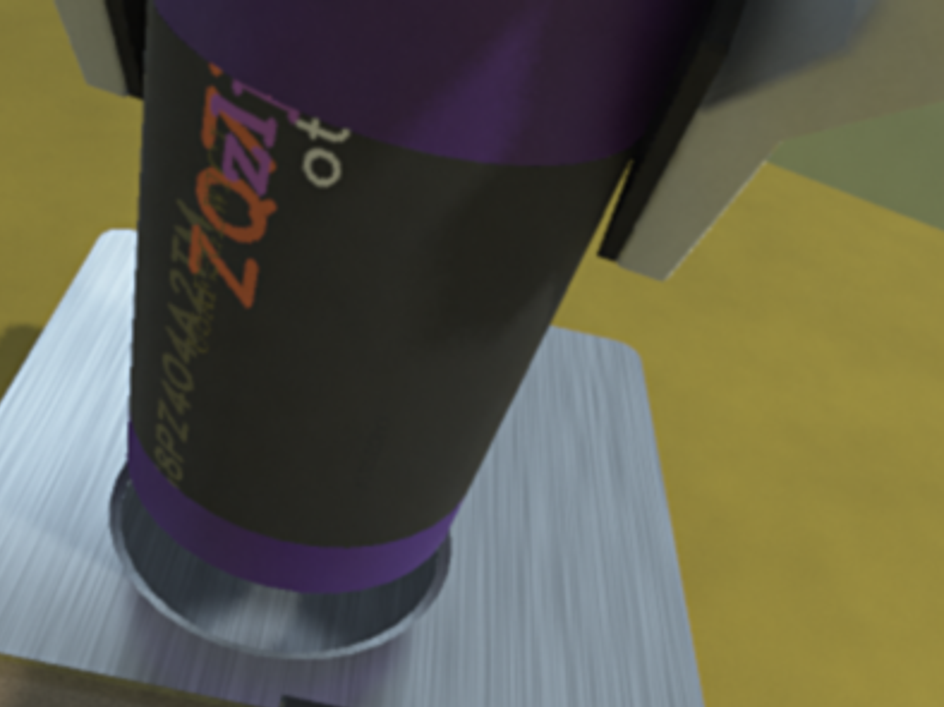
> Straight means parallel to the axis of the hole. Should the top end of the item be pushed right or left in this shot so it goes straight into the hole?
Left.
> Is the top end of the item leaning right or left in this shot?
Right.
